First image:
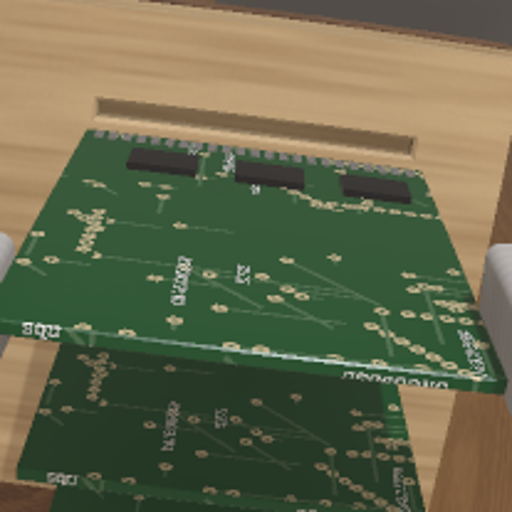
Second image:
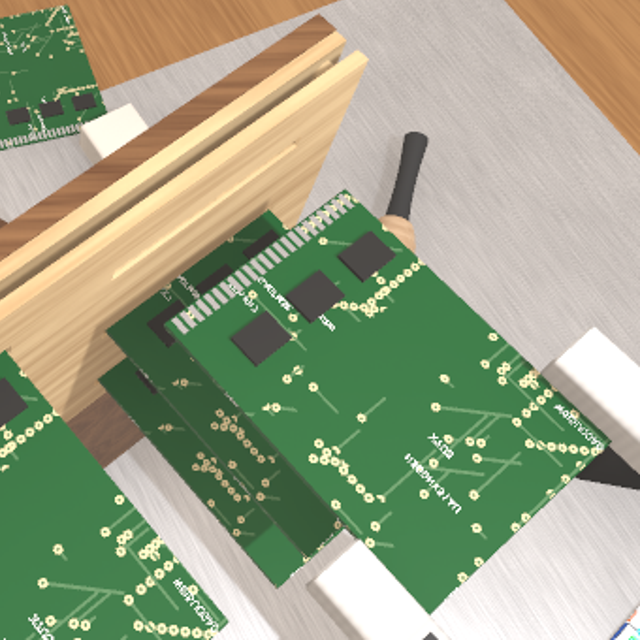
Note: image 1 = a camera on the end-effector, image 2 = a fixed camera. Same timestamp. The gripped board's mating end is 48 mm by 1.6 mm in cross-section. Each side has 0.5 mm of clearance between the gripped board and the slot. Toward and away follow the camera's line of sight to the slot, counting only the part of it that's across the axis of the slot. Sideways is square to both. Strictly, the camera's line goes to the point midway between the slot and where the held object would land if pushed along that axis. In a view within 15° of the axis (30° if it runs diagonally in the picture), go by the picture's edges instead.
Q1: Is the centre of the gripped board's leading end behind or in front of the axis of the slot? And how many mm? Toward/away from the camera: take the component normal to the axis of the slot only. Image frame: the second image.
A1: behind, 0.1 mm
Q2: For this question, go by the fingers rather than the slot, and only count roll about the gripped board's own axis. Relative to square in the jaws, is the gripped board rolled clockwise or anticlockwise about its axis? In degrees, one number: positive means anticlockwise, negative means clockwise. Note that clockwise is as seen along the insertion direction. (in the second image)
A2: -6.1
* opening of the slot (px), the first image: (255,128)
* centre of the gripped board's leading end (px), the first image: (254,154)
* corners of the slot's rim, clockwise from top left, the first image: (97,101), (413,140), (411,156), (96,117)
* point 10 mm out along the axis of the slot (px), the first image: (255,146)
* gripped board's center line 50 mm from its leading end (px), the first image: (249,291)
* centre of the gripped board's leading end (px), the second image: (256,255)
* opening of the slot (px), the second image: (209,206)
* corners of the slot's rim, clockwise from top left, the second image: (115,271), (298,139), (295,146), (114,277)
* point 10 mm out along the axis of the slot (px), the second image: (244,241)
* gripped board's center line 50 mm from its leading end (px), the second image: (453,455)
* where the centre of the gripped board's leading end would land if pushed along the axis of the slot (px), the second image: (209,206)
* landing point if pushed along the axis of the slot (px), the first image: (254,129)
